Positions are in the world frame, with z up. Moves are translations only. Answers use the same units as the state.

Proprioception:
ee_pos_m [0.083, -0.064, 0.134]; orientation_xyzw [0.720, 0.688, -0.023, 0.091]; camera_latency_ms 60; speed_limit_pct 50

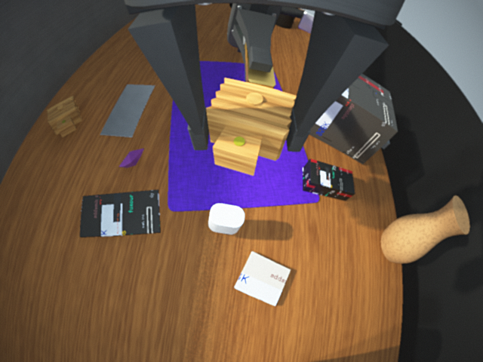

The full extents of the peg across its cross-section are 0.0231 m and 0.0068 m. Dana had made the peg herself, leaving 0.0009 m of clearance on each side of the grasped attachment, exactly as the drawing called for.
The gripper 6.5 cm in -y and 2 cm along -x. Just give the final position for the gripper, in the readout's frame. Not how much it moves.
[0.063, -0.129, 0.134]
